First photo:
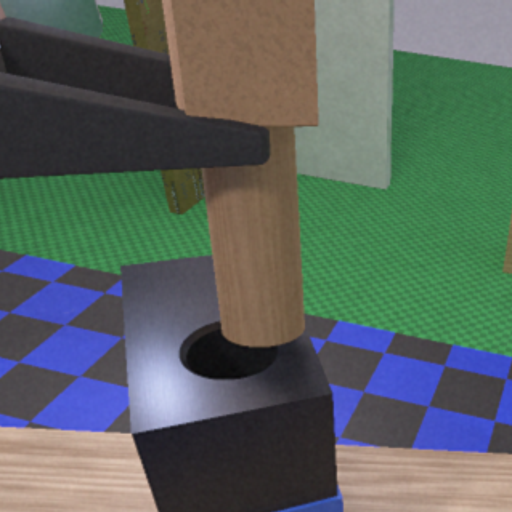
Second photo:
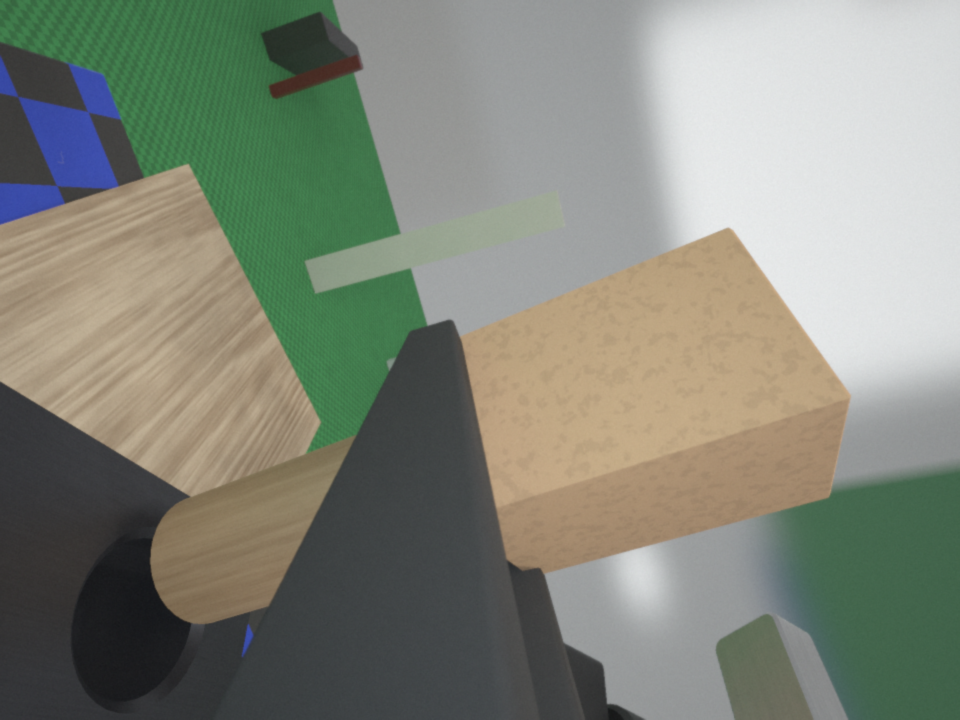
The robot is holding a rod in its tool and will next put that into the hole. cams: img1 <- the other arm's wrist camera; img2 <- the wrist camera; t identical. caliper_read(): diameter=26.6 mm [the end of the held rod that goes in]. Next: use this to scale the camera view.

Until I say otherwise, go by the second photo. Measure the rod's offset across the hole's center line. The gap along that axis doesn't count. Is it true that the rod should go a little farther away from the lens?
No
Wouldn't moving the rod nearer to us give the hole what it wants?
Yes
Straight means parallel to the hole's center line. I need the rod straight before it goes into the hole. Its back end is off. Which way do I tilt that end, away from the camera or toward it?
Away from the camera.
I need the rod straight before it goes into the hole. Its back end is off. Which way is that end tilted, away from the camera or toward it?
Toward the camera.
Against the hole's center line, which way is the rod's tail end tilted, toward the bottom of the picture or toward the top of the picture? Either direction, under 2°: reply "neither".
Up
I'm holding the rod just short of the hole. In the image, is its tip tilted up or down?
Down
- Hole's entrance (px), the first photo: (232, 347)
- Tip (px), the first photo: (264, 327)
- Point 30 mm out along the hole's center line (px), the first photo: (218, 270)
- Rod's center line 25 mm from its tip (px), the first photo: (257, 256)
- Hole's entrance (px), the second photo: (148, 613)
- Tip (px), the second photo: (205, 557)
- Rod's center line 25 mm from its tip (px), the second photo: (299, 525)
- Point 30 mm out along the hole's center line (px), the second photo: (281, 591)
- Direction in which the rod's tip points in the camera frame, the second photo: [-0.90, 0.35, 0.25]
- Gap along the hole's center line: 8.0 mm
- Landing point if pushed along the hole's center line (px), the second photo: (173, 562)
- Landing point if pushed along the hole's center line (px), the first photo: (266, 346)
